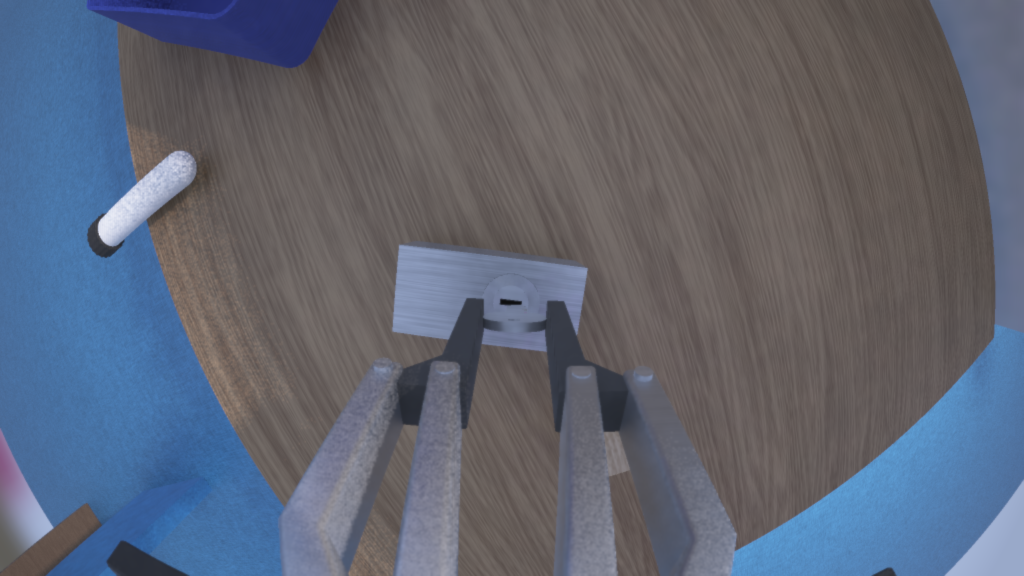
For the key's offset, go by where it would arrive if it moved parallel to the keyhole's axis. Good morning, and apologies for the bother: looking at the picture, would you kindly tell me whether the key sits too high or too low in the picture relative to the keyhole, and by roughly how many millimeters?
Too low, by 2 mm
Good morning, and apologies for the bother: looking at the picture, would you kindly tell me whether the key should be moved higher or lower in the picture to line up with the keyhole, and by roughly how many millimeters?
Higher, by 2 mm
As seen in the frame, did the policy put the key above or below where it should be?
Below
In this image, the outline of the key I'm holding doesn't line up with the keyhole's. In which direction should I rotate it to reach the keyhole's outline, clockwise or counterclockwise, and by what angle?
Clockwise, 6°.
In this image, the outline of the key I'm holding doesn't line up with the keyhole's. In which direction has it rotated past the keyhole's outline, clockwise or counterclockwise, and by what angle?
Counterclockwise, 6°.
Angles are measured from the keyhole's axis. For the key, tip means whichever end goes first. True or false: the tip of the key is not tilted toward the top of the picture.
True
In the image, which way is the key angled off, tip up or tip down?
Tip down
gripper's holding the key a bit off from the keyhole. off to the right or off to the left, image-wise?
to the right
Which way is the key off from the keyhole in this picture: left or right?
right
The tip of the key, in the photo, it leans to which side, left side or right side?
right
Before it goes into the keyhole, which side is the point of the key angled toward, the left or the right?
It's angled toward the right.
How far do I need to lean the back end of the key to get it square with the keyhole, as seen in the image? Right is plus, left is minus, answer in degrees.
4°
